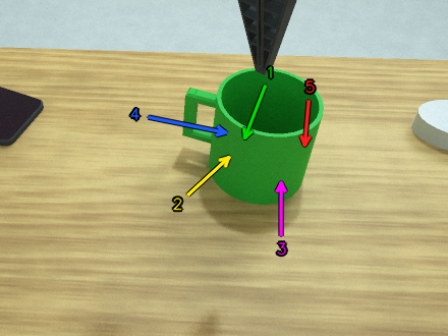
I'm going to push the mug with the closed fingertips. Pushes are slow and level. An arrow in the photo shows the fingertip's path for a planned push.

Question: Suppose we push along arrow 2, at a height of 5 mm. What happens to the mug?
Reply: It slides, and turns clockwise by about 20° (seen from above).
